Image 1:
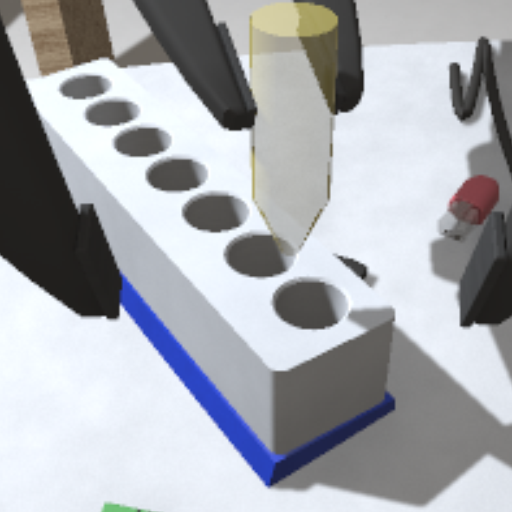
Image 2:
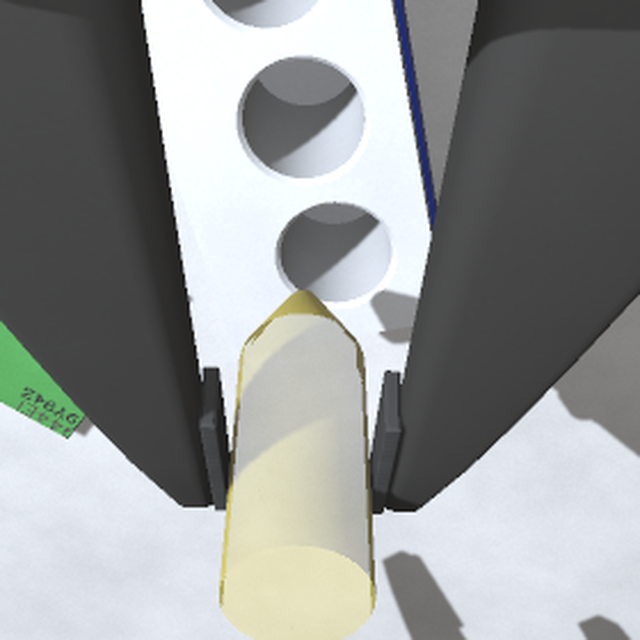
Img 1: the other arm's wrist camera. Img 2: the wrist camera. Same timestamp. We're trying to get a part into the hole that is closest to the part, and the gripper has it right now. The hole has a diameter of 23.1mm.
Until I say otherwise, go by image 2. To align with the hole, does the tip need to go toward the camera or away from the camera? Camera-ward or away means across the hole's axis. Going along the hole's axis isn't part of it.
Away
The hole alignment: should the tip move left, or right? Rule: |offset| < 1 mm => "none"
Right
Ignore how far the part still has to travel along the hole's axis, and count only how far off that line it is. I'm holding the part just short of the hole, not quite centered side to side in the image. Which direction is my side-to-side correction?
Rightward.
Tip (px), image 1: (290, 249)
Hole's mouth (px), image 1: (311, 302)
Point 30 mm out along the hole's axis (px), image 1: (314, 225)
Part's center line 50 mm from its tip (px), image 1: (292, 102)
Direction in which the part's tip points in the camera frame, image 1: [-0.02, 0.72, 0.69]
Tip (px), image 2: (303, 302)
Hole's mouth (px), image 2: (336, 257)
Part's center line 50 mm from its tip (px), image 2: (299, 481)
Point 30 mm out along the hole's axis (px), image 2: (337, 344)
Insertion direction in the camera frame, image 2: [0.00, -0.71, 0.70]
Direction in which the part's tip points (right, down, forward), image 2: [0.00, -0.71, 0.70]
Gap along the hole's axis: 21 mm
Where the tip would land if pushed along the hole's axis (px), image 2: (304, 244)
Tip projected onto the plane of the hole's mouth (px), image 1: (289, 301)
